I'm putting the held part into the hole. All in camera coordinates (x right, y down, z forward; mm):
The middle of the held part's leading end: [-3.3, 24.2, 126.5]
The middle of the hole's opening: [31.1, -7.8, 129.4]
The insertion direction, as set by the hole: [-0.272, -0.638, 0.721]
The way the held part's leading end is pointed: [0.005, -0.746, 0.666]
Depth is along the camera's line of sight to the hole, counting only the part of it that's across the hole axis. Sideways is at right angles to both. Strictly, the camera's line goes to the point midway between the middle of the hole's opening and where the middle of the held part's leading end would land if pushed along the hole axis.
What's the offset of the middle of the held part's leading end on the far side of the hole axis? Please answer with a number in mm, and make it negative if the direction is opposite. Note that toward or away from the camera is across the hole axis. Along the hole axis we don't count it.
5
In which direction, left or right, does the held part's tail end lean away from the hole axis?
left
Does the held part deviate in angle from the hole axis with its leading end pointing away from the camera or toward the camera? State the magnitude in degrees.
0 degrees
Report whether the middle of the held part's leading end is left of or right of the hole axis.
left
